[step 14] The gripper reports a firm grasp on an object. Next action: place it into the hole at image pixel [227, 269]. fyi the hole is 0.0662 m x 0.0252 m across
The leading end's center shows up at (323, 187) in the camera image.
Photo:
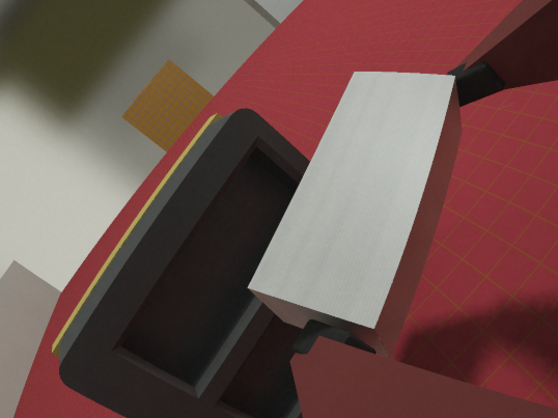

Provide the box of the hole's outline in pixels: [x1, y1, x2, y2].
[121, 145, 320, 390]

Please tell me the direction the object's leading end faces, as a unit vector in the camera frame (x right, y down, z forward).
[-0.78, -0.21, 0.59]

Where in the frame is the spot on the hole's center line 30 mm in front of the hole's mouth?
(279, 290)

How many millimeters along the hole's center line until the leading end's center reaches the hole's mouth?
26.9 mm

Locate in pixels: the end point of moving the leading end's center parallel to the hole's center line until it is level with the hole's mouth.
(269, 190)

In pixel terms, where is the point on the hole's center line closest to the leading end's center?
(273, 287)

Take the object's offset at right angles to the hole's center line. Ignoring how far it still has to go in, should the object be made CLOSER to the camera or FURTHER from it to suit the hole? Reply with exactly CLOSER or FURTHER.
CLOSER

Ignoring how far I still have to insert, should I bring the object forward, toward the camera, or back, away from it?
I should bring it forward.

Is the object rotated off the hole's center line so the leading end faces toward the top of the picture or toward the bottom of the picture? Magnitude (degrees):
Up, 4 deg

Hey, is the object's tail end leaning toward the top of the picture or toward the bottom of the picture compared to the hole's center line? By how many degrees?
Down, 4 deg

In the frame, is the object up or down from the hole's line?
It's up from the line in the frame.

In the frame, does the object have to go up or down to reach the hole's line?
It has to go down in the frame.

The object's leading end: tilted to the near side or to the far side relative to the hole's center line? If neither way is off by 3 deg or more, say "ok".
Near side

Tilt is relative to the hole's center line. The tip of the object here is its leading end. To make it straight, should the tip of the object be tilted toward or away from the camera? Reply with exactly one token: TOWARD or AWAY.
AWAY
